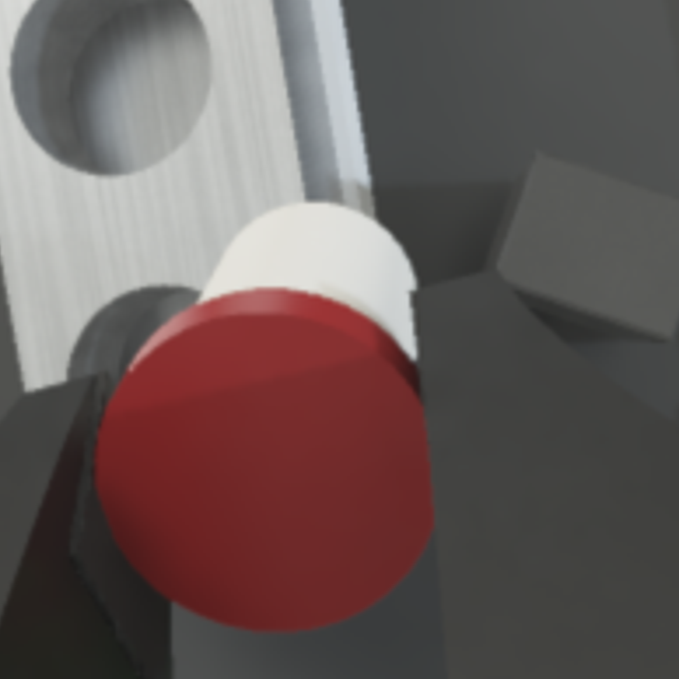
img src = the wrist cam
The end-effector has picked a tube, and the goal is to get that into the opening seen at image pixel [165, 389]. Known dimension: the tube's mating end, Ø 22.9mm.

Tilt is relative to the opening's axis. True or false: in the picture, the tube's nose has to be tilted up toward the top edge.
False
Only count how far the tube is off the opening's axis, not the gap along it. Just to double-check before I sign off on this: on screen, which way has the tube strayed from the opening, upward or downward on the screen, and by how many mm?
Upward, 11 mm
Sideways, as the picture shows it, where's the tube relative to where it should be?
Too far right
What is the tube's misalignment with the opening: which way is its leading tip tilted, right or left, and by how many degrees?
Left, 4.3 degrees
